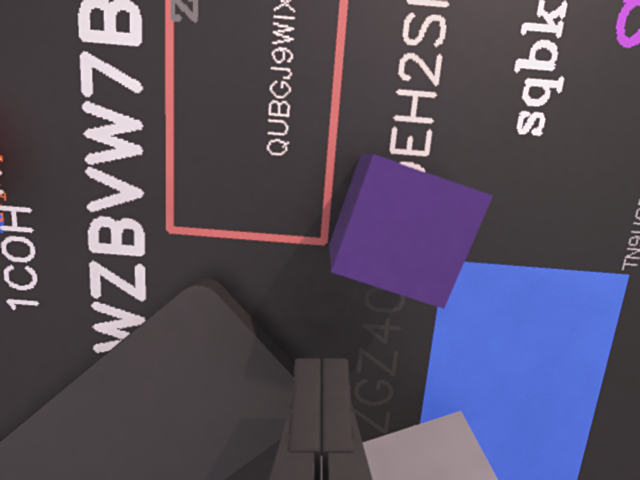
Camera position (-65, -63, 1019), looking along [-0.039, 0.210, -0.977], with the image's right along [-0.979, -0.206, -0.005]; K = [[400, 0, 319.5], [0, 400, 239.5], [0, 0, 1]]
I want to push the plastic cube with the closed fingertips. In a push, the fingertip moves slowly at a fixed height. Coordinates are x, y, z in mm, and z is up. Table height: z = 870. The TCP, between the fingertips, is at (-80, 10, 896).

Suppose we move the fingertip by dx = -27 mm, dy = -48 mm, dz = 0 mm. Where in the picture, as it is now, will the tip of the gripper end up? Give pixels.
(434, 257)

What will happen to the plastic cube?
It slides, and turns counterclockwise by about 30° (seen from above).
